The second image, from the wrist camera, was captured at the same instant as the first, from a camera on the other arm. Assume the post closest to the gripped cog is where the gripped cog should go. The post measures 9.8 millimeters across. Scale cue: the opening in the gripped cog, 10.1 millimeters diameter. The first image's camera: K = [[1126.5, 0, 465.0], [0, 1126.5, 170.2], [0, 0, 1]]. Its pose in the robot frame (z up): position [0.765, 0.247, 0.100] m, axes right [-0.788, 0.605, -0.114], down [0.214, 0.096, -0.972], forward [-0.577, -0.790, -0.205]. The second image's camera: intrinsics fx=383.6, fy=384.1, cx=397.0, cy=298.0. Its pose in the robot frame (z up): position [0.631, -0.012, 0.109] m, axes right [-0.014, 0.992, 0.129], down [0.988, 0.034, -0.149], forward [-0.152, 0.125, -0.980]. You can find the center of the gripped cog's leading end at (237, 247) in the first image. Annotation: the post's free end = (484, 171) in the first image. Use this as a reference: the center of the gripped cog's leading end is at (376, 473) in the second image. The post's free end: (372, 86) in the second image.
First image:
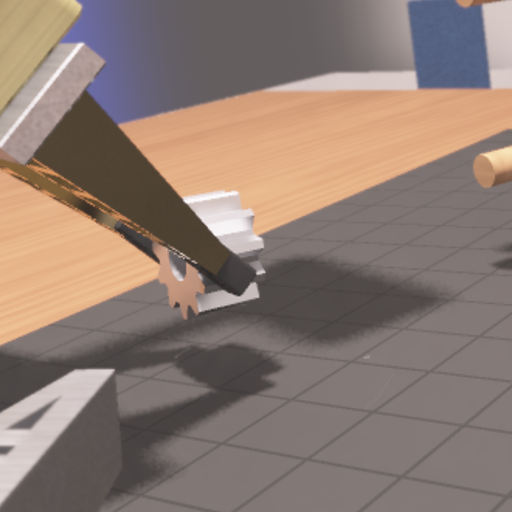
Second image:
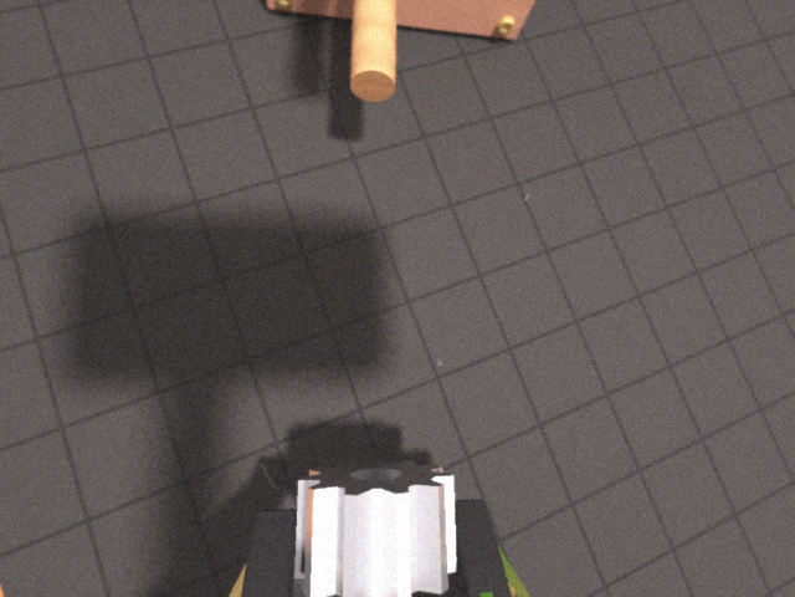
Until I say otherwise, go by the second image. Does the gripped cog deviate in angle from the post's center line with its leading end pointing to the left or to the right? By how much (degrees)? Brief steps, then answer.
Leading end at (376, 473)
10 mm back along its center line: (376, 531)
If it were straight, that would be at (375, 530)
The difference has a component of 1.1 px to the right
At about 5.36 px/mm, that's 1.1 / 5.36 = 0.2 mm
Its back end leans asin(0.2 / 10) = 1° that way, so its leading end points to the left
Answer: Left, 1°
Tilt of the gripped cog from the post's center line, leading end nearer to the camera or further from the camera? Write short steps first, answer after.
If it were straight, the gripped cog would be seen about 106° from end-on
It's seen about 102° from end-on
Its back end leans 106 - 102 = 4° nearer to the camera, so its leading end points further from the camera
Answer: Further
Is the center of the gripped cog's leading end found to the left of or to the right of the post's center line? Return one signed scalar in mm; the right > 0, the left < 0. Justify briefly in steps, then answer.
Leading end at (376, 473), post at (372, 86)
Gap along the axis ≈ 80.7 mm
Pushed straight on, it lands at (384, 92)
Its miss has a component of 12.2 px to the right
Scale that way ≈ 4.52 px/mm
Offset = 12.2 / 4.52 = 2.7 mm
Answer: 2.7
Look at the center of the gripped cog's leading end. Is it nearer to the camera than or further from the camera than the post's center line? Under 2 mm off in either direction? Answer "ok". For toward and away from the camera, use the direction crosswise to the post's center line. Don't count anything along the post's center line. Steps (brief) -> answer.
The second image: leading end at (376, 473), post at (372, 86)
The first image: leading end at (237, 247), post at (484, 171)
Let g be the gap along the axis, d the offset away from the second image's camera, and s the offset to the right in the second image
s ≈ 2.7 mm
In the second image it looks 64.9 mm out along the axis: 0.79 g + 0.61 d - 0.01 s = 64.9
In the first image it looks 1.9 mm across the axis (down is positive): 0.98 d + 0.19 s = 1.9
Solving: g = 81.1 mm, d = 1.4 mm
Answer: ok
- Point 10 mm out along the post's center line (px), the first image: (456, 178)
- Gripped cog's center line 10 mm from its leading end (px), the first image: (199, 255)
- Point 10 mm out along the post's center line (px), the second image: (371, 128)
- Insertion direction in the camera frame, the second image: [0.01, -0.99, 0.15]
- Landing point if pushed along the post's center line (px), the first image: (490, 176)
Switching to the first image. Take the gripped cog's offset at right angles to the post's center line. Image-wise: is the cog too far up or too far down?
Too far down
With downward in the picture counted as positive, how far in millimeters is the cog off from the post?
+1.9 mm
